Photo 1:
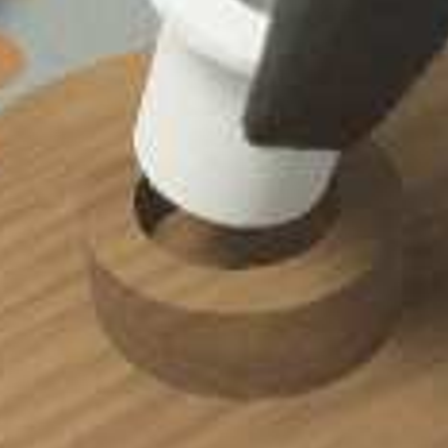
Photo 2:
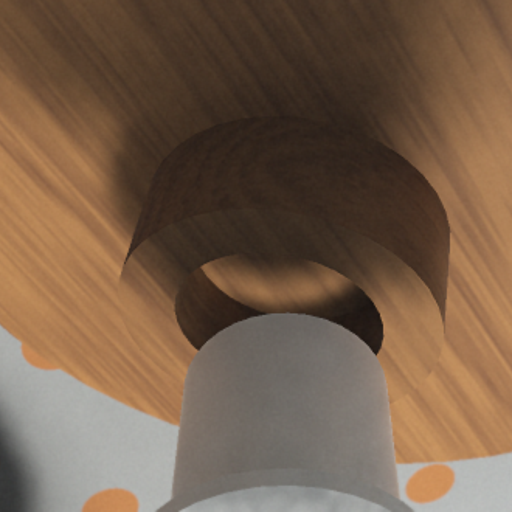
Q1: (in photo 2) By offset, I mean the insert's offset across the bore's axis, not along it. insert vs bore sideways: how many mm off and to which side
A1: 2.3 mm, right
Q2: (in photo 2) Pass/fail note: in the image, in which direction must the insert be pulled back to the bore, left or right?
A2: Left
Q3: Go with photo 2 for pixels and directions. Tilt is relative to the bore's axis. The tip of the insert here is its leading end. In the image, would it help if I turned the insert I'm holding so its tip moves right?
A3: Yes
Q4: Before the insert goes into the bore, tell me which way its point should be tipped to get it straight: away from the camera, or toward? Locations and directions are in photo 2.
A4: Toward
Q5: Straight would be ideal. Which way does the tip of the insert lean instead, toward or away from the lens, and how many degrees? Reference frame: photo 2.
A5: Away from the lens, 16°
